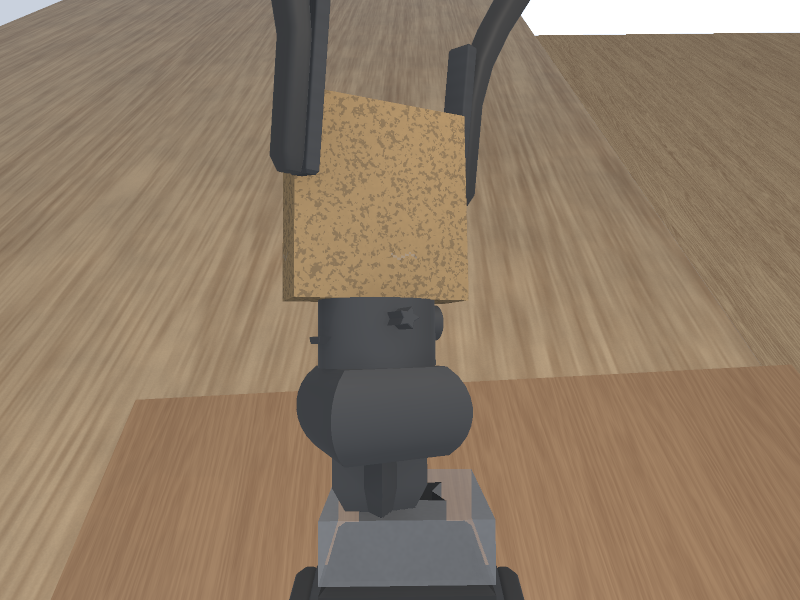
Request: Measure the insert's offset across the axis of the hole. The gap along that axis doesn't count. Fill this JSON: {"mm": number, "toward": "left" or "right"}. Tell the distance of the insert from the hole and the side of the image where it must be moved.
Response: {"mm": 4, "toward": "right"}
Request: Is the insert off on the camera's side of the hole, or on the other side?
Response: the camera's side
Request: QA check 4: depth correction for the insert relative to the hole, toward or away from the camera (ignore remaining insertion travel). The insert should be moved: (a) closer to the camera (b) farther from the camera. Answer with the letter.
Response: b
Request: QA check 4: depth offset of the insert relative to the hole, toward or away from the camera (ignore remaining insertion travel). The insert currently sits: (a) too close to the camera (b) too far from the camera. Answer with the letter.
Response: a
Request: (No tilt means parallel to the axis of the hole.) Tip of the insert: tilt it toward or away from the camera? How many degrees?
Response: Away, 2°
